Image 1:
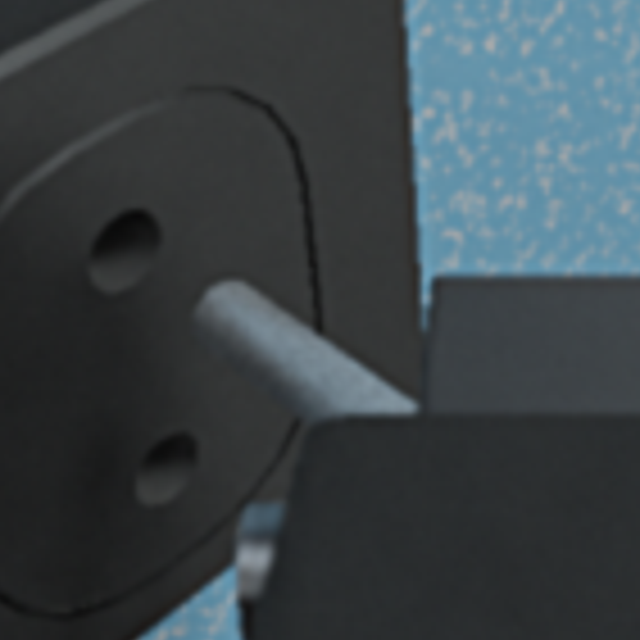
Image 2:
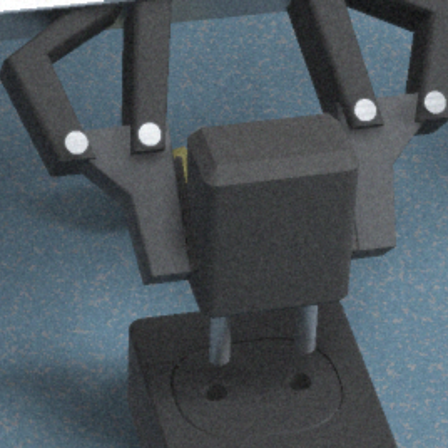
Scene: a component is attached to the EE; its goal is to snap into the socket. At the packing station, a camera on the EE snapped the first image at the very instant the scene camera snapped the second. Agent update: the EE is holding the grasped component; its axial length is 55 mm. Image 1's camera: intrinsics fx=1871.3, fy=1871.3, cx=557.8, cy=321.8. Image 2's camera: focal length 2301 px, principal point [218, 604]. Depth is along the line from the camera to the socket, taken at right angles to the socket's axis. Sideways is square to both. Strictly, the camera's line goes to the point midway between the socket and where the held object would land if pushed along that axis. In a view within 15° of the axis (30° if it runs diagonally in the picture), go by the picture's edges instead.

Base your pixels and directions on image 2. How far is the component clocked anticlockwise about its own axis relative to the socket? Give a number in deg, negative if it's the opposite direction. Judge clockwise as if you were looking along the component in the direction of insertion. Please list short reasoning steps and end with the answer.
Across its leading end, its midline runs from [209, 361] to [313, 347]
Matched to the socket, that would run from [209, 361] to [313, 348]
So it's rolled about 0°
Final answer: 0

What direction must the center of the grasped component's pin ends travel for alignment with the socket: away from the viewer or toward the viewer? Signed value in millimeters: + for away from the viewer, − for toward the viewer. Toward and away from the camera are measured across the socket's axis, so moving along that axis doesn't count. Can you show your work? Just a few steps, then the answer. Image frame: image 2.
Image 2: leading end at [261, 354], socket at [256, 386]
Image 1: leading end at [235, 425], socket at [147, 365]
Let g be the gap along the axis, d the offset away from image 2's camera, and s the offset to the right in image 2
s ≈ 0.5 mm
In image 2 it looks 7.0 mm out along the axis: 0.72 g + 0.69 d = 7.0
In image 1 it looks 6.4 mm out along the axis: 0.78 g - 0.46 d - 0.41 s = 6.4
Solving: g = 8.9 mm, d = 0.8 mm
Final answer: -0.8

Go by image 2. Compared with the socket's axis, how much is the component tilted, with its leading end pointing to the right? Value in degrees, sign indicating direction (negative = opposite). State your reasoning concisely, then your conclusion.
Leading end at [261, 354]
50 mm back along its center line: [272, 159]
If it were straight, that would be at [277, 169]
The difference has a component of 5.5 px to the left
At about 5.01 px/mm, that's 5.5 / 5.01 = 1.1 mm
Its tail end leans asin(1.1 / 50) = 1° that way, so its leading end points to the right
Final answer: 1

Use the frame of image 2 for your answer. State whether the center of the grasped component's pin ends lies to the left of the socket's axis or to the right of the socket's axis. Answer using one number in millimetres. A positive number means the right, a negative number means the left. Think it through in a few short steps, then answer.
Leading end at [261, 354], socket at [256, 386]
Gap along the axis ≈ 8.9 mm
Pushed straight in, it lands at [259, 384]
Its miss has a component of 2.4 px to the right
Scale that way ≈ 4.58 px/mm
Offset = 2.4 / 4.58 = 0.5 mm
Final answer: 0.5

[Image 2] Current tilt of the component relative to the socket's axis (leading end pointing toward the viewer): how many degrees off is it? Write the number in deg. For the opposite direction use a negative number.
4

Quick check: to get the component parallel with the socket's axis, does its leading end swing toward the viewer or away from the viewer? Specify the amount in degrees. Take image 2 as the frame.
Away, 4 degrees

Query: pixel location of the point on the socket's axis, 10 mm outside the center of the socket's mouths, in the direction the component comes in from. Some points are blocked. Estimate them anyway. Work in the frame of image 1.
[255, 437]

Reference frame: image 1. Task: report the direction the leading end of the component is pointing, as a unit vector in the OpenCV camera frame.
[-0.72, -0.46, 0.51]

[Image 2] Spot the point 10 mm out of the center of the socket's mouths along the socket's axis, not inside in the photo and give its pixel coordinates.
[259, 353]

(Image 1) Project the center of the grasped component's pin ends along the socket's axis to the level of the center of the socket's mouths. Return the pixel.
[139, 361]

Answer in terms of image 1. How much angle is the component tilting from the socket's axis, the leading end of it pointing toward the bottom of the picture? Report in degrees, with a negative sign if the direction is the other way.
-3

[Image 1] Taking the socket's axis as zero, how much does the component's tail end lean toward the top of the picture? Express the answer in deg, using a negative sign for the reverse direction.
-3

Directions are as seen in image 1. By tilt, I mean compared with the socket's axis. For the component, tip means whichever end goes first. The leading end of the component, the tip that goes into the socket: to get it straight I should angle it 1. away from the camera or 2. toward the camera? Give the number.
2

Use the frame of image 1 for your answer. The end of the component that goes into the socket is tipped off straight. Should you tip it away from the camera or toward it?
toward
